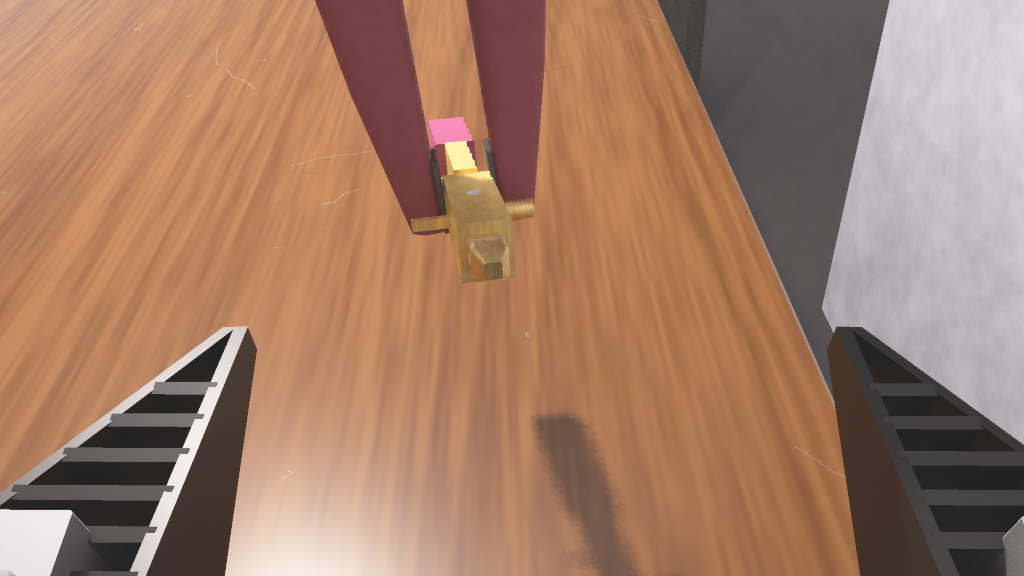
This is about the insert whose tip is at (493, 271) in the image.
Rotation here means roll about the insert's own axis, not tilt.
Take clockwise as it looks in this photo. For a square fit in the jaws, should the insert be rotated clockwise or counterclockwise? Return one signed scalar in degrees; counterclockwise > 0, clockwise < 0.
5
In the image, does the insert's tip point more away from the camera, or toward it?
toward
